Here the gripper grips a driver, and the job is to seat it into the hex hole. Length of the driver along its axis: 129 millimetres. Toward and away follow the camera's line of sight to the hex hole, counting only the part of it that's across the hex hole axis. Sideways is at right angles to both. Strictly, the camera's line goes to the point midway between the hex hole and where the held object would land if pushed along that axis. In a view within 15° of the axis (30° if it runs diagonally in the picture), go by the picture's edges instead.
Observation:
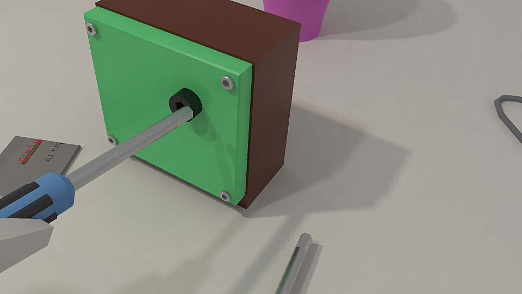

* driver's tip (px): (188, 111)
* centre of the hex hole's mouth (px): (180, 108)
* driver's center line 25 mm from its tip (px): (146, 137)
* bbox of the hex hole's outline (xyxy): [175, 102, 186, 114]
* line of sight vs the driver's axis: 51°

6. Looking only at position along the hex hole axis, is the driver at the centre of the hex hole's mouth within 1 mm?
no
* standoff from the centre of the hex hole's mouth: 5.3 mm
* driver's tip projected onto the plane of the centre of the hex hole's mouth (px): (196, 105)
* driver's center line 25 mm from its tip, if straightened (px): (150, 143)

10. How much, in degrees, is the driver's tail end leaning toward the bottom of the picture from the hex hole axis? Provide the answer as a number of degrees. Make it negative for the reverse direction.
-7

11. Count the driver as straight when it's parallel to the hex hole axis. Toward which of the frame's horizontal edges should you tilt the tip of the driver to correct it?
Toward the top edge

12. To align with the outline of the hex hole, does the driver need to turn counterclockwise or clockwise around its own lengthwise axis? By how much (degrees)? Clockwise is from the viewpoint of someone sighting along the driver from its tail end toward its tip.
Unclear from this view: somewhere between 16° clockwise and 12° counterclockwise. I'd look again from closer, or from another side.

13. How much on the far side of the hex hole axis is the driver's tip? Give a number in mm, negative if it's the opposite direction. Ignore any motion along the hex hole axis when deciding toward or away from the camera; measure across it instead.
-9.8

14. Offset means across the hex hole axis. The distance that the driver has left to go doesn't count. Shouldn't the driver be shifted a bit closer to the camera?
No
